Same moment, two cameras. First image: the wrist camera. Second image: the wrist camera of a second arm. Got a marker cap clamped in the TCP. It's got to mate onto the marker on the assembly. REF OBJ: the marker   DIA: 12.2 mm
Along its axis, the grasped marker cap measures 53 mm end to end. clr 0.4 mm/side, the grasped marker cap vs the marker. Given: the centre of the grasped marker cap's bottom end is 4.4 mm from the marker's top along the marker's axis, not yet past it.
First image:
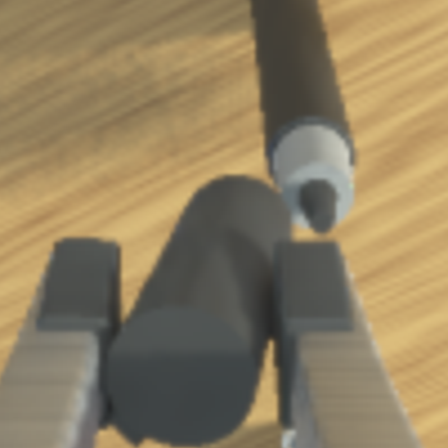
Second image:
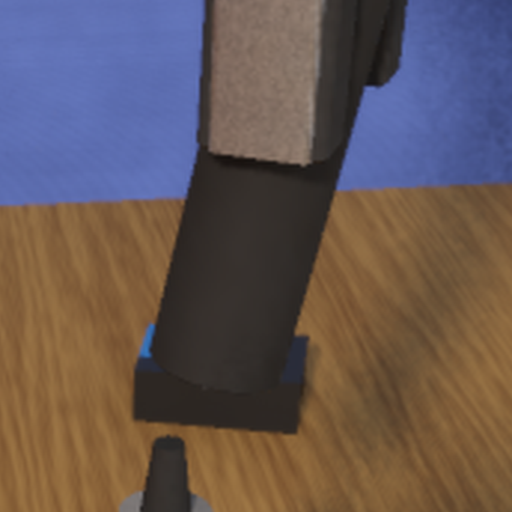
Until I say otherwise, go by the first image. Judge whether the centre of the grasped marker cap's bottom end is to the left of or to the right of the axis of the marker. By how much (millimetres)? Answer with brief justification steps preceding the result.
Leading end at (237, 228), marker at (322, 223)
Gap along the axis ≈ 4.4 mm
Pushed straight on, it lands at (237, 215)
Its miss has a component of 83.6 px left
Scale that way ≈ 6.92 px/mm
Offset = 83.6 / 6.92 = 12.1 mm
=> left, 12.1 mm
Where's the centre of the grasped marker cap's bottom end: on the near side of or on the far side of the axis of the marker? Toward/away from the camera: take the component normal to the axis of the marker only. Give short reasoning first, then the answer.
The first image: leading end at (237, 228), marker at (322, 223)
The second image: leading end at (214, 365), marker at (169, 442)
Let g be the gap along the axis, d the offset away from the first image's camera, and s the offset to the right in the first image
s ≈ -12.1 mm
In the first image it looks -1.3 mm out along the axis: 0.44 g + 0.9 d + 0.06 s = -1.3
In the second image it looks 9.3 mm out along the axis: 0.88 g + 0.09 d - 0.47 s = 9.3
Solving: g = 4.4 mm, d = -2.8 mm
=> near side
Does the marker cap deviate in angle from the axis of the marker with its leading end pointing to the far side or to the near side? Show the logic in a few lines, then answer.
Leading end at (237, 228)
50 mm back along its center line: (185, 366)
If it were straight, that would be at (246, 431)
The difference has a component of 65.5 px to the near side
At about 7.83 px/mm, that's 65.5 / 7.83 = 8.4 mm
Its tail end leans asin(8.4 / 50) = 10° that way, so its leading end points to the far side
=> far side
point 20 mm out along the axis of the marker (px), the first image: (333, 289)
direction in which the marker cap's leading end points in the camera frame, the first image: [0.12, -0.35, 0.93]
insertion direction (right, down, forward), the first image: [-0.01, -0.49, 0.87]
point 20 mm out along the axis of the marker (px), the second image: (176, 281)
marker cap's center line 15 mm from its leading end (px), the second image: (246, 245)
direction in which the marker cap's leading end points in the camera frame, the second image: [-0.17, 0.84, 0.52]
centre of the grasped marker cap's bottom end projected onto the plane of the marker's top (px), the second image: (212, 398)
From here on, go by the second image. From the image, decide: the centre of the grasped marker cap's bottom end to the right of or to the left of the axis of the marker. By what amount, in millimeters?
right, 4.8 mm
